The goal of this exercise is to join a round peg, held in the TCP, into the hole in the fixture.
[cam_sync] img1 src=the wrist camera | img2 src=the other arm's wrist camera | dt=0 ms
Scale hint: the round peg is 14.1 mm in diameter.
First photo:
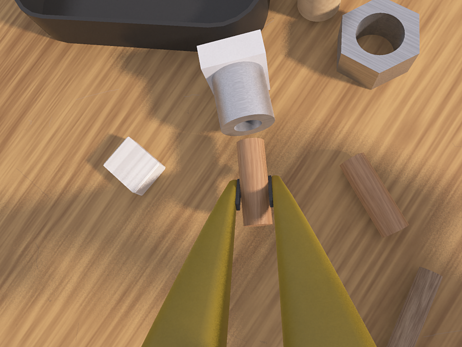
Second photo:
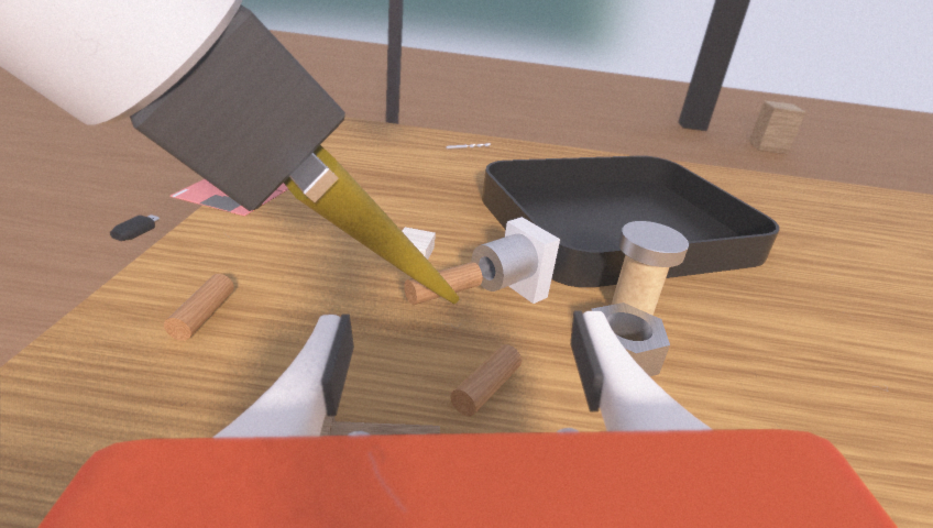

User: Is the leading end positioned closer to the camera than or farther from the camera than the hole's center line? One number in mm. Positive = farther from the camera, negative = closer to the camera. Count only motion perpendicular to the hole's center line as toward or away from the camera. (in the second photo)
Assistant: 1.5
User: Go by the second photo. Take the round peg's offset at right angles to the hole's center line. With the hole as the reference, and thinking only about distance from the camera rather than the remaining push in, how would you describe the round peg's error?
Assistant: Further from the camera than the target
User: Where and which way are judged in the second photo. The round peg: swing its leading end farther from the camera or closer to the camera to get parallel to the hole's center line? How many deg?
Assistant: Farther, 5°
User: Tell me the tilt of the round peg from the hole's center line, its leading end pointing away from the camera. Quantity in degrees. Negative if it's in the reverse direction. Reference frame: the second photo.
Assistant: -5
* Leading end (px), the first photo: [250, 142]
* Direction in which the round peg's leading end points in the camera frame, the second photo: [0.83, -0.21, 0.51]
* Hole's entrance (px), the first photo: [247, 125]
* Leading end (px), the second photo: [475, 274]
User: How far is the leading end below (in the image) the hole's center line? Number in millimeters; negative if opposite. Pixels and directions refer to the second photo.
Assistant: 0.7
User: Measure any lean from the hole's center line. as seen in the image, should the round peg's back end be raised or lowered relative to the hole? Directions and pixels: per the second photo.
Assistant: it should be lowered.
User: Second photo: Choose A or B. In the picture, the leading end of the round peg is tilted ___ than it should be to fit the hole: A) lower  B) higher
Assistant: A
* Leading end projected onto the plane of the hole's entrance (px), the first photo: [247, 127]
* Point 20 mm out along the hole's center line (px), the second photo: [460, 278]
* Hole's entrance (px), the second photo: [487, 268]
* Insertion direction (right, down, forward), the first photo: [-0.18, -0.96, 0.23]
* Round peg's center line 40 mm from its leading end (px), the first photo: [257, 221]
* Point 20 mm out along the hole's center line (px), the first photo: [255, 163]
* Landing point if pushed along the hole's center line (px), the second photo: [485, 270]
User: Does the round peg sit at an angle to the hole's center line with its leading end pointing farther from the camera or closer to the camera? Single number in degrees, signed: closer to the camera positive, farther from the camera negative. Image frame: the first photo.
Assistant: 1
